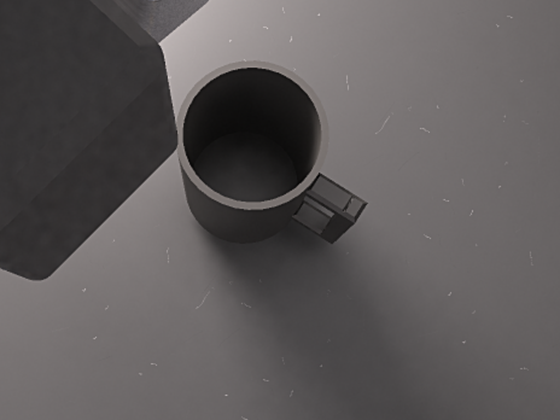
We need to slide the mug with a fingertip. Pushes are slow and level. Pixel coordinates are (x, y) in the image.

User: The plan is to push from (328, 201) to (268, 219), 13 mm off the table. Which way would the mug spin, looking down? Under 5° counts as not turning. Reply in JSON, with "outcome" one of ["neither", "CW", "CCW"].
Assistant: {"outcome": "CW"}
